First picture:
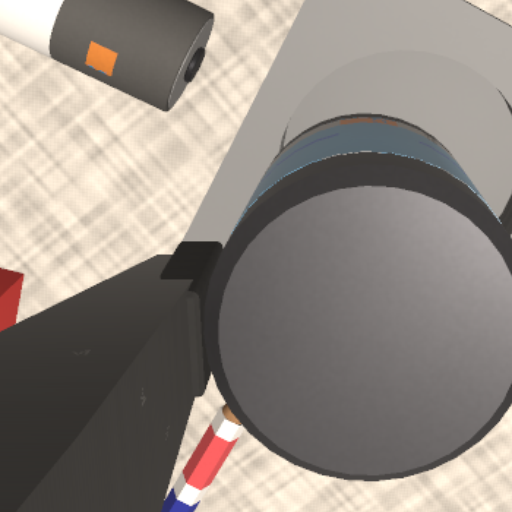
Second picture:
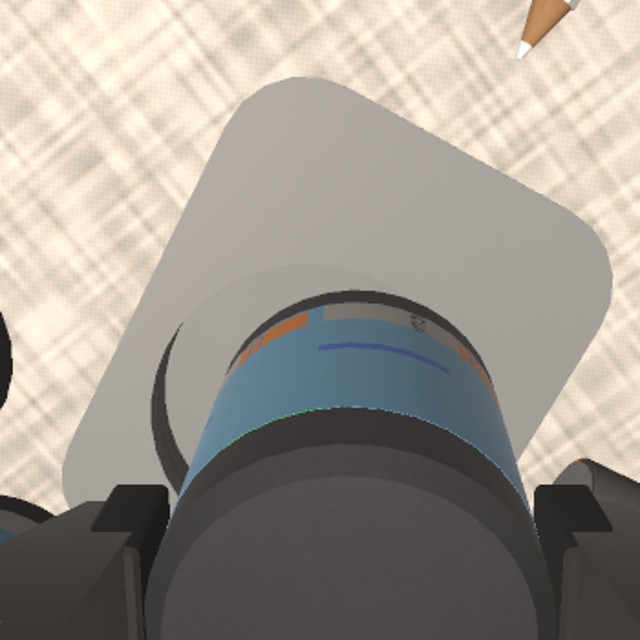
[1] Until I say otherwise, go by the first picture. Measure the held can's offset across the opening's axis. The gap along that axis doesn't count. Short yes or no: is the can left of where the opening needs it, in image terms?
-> Yes
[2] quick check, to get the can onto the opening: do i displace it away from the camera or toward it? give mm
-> toward the camera, 3.8 mm
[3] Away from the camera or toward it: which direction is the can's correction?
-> Toward the camera.
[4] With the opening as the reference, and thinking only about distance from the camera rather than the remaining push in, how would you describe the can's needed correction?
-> Closer to the camera
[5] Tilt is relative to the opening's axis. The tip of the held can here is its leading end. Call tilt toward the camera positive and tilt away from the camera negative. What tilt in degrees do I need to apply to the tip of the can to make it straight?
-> +5°
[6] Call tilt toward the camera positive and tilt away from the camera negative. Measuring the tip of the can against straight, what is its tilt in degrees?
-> -5°
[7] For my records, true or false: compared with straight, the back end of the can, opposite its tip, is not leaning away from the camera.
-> True
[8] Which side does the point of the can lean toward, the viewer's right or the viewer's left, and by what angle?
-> The viewer's left, 2°
